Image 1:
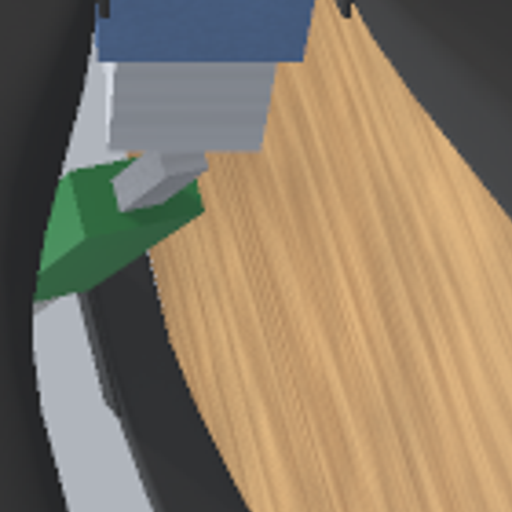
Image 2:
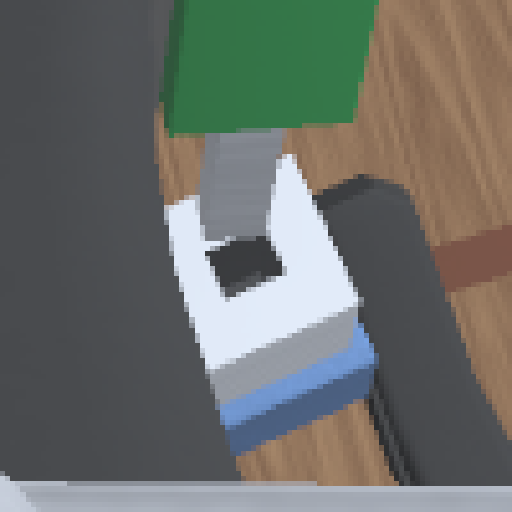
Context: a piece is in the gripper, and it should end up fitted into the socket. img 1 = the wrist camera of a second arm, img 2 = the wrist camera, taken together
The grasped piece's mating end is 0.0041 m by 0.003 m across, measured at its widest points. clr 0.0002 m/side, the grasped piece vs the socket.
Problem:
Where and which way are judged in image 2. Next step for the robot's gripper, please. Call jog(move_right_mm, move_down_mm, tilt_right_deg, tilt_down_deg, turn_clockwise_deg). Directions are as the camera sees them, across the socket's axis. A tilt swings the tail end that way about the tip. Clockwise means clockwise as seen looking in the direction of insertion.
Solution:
jog(1.2, 0.2, -5, 19, -16)

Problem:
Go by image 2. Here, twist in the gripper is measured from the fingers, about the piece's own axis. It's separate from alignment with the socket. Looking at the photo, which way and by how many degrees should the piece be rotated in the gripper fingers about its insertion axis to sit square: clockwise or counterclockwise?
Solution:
clockwise, 8°

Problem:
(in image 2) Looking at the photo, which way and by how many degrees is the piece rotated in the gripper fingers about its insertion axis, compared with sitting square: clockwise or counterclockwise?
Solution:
counterclockwise, 8°
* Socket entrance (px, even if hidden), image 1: [180, 92]
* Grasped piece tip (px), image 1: [182, 155]
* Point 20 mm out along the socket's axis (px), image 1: [166, 210]
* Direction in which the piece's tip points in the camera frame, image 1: [0.21, -0.39, -0.89]
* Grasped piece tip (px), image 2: [230, 219]
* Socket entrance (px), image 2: [245, 262]
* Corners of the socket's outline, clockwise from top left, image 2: [204, 252], [264, 225], [286, 272], [225, 300]
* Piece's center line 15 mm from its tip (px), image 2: [252, 83]
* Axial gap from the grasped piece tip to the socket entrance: 12 mm
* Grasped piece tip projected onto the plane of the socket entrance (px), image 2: [228, 259]
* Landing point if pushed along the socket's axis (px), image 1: [192, 84]
